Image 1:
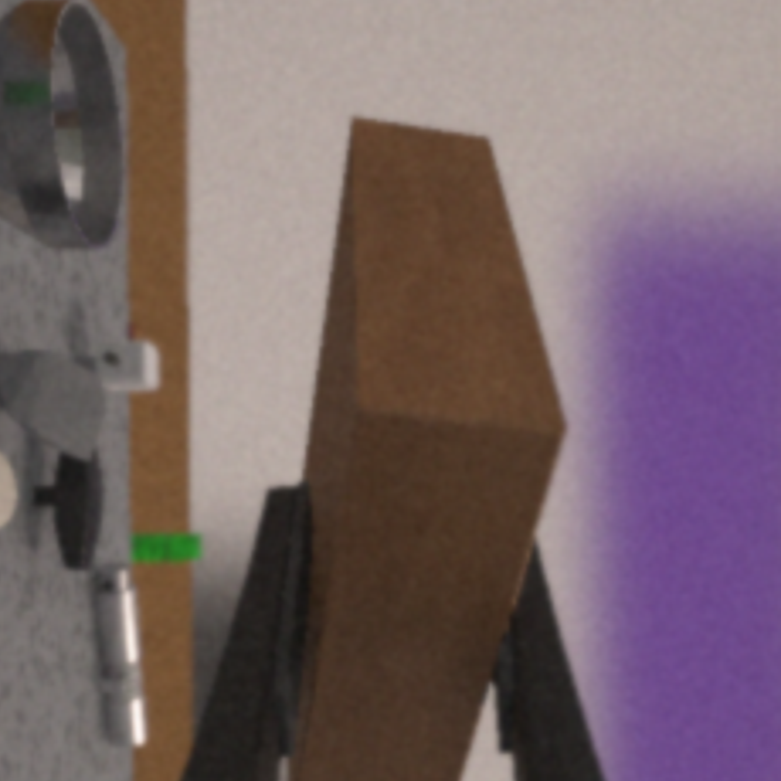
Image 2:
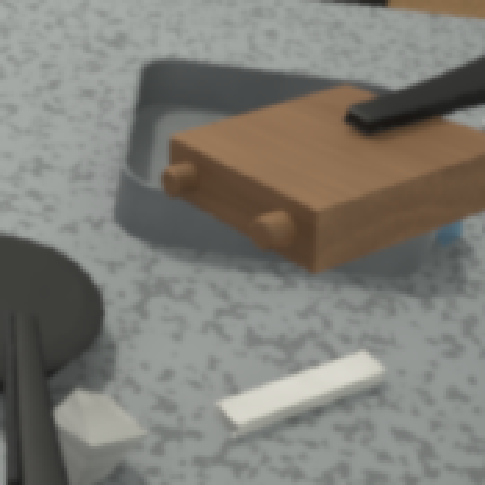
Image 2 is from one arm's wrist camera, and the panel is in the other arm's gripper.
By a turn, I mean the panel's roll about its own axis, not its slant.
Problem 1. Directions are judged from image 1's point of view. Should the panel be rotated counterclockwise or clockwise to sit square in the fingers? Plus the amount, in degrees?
11° counterclockwise

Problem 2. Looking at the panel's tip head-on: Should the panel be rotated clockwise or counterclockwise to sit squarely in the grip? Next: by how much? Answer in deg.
11° clockwise

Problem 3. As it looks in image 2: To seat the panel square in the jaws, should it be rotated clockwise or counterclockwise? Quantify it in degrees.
11° clockwise
